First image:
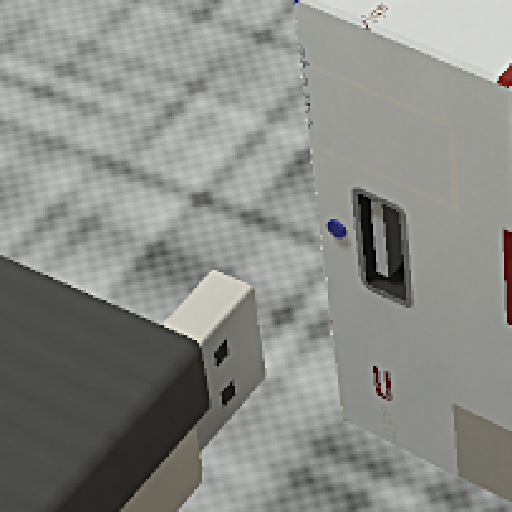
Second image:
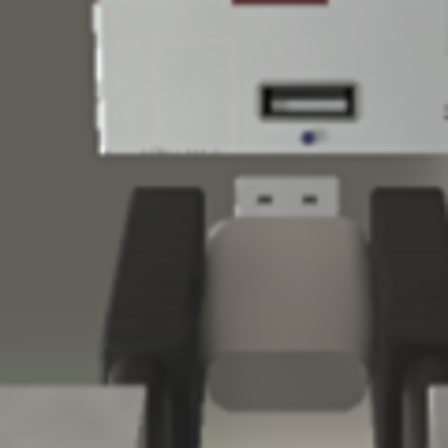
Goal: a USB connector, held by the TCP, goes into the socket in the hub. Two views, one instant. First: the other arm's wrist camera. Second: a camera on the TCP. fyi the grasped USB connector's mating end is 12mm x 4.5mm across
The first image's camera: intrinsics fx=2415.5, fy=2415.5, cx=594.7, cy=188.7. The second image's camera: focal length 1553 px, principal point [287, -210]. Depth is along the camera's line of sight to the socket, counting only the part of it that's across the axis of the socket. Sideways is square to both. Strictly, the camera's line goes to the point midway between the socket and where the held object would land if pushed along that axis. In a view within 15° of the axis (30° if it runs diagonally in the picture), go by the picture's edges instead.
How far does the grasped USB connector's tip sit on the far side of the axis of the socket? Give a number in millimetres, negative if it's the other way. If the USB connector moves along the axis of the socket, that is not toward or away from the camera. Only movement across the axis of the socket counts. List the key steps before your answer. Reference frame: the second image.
The second image: tip at [287, 193], socket at [308, 101]
The first image: tip at [241, 322], socket at [382, 248]
Let g be the gap along the axis, d the offset away from the second image's camera, and s the offset to the right in the second image
s ≈ -2.9 mm
In the second image it looks 10.8 mm out along the axis: 0.47 g + 0.88 d + 0.01 s = 10.8
In the first image it looks 13.5 mm out along the axis: 0.84 g + 0.3 d + 0.46 s = 13.5
Solving: g = 16.4 mm, d = 3.6 mm
Final answer: +3.6
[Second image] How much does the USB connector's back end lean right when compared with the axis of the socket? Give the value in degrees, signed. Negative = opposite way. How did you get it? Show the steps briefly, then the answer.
Tip at [287, 193]
30 mm back along its center line: [287, 336]
If it were straight, that would be at [287, 349]
The difference has a component of 0.2 px left
At about 9.73 px/mm, that's 0.2 / 9.73 = 0.0 mm
Its back end leans asin(0.0 / 30) = 0° that way
Final answer: 0
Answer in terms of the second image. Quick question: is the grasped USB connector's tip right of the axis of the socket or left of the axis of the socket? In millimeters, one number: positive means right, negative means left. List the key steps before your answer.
Tip at [287, 193], socket at [308, 101]
Gap along the axis ≈ 16.4 mm
Pushed straight in, it lands at [287, 126]
Its miss has a component of 21.8 px left
Scale that way ≈ 7.63 px/mm
Offset = 21.8 / 7.63 = 2.9 mm
Final answer: -2.9
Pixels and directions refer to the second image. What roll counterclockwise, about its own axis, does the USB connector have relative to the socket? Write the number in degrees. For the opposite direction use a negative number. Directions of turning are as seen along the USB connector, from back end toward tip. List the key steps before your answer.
Across its tip, its midline runs from [237, 193] to [336, 193]
Matched to the socket, that would run from [237, 193] to [336, 193]
So it's rolled about 0°
Final answer: 0
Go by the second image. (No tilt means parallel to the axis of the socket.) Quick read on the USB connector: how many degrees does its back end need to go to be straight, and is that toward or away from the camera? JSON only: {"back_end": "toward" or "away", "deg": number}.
{"back_end": "away", "deg": 3}
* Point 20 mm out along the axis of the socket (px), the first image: [251, 385]
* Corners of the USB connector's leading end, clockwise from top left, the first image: [212, 266], [255, 284], [268, 376], [227, 358]
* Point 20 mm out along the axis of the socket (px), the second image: [311, 182]
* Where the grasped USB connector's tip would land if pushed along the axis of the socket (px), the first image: [349, 212]
